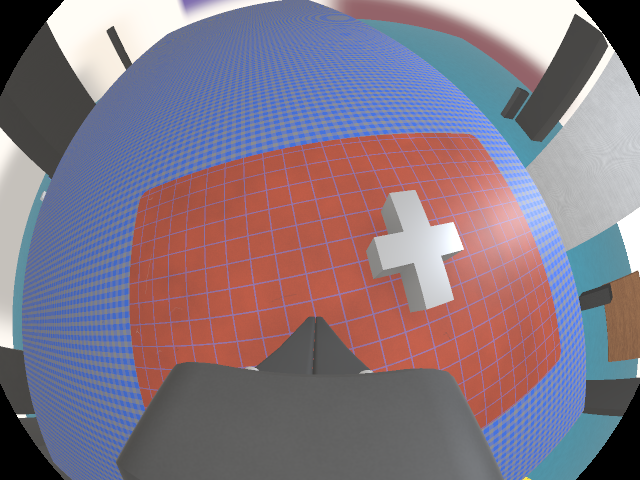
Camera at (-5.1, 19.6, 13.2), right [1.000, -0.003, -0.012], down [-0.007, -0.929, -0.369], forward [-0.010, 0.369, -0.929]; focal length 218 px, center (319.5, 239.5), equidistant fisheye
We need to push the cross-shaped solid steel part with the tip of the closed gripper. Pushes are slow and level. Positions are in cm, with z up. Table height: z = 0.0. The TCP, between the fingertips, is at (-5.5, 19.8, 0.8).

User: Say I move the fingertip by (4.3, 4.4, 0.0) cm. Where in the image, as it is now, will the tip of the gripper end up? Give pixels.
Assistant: (384, 244)

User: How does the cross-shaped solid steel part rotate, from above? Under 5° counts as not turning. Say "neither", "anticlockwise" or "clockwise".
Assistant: clockwise
